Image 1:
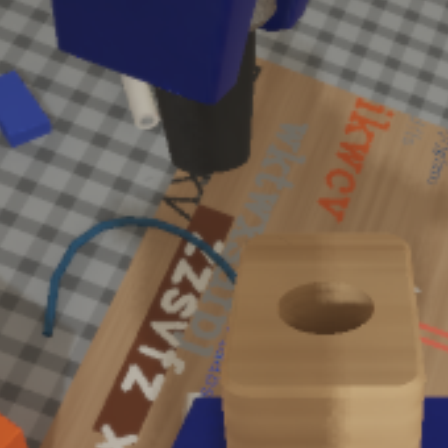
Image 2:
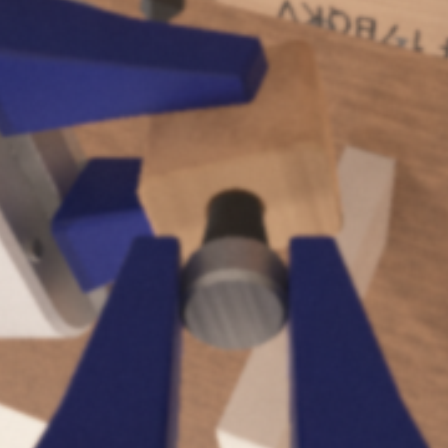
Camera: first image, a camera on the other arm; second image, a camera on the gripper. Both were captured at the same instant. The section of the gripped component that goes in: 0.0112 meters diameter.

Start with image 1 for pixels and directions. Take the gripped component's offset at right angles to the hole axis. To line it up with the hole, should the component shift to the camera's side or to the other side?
the camera's side
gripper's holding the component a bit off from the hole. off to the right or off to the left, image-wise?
to the left
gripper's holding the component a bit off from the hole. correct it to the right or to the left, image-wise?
to the right
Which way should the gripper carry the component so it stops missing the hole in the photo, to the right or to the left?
It should carry it to the right.
